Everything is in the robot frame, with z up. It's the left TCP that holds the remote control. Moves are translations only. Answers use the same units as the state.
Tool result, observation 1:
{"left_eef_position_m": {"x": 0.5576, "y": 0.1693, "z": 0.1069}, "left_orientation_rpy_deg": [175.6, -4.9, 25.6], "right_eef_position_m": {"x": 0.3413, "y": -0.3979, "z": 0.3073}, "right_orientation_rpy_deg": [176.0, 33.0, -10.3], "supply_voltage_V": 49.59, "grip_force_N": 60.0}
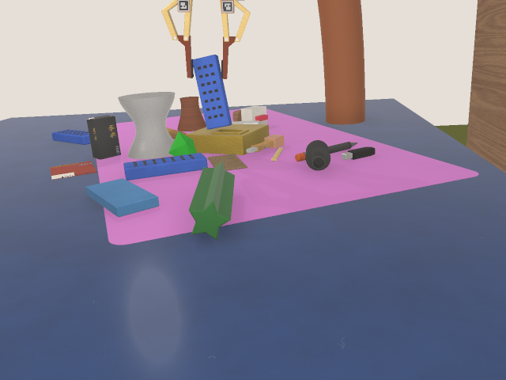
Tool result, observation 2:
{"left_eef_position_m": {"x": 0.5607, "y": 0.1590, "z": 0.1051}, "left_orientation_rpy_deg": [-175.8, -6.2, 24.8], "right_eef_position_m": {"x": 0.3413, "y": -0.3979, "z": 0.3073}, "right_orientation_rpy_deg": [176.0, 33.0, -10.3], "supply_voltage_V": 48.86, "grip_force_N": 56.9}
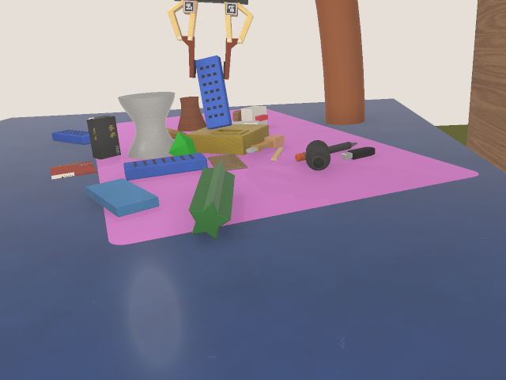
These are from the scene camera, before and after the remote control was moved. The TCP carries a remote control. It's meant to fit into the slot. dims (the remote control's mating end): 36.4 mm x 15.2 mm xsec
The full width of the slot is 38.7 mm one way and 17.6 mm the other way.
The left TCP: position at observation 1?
{"x": 0.5576, "y": 0.1693, "z": 0.1069}
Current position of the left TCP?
{"x": 0.5607, "y": 0.1590, "z": 0.1051}
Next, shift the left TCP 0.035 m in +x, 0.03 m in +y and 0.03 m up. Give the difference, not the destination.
{"x": 0.0350, "y": 0.0300, "z": 0.0300}
